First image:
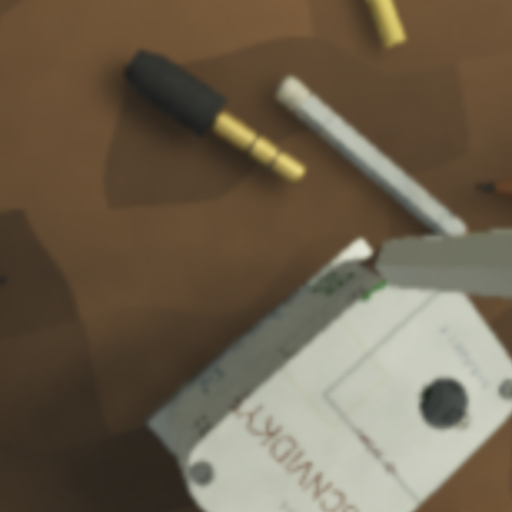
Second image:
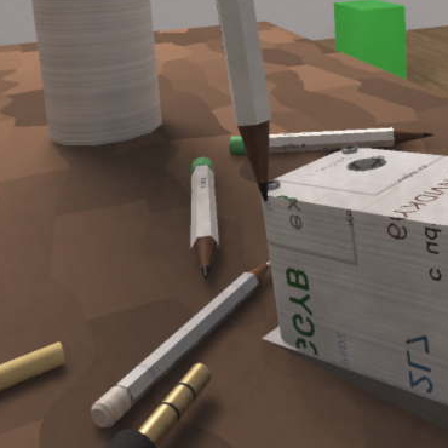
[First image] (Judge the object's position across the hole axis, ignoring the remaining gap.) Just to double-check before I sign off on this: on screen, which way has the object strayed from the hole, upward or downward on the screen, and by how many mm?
Upward, 27.4 mm
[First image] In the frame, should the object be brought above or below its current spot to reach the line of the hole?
Below
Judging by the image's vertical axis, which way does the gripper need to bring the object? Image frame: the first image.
Down
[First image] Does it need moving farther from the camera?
Yes.
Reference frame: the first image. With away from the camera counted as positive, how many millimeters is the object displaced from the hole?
-30.9 mm
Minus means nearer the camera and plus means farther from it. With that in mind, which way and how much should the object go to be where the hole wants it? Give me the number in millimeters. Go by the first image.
+30.9 mm
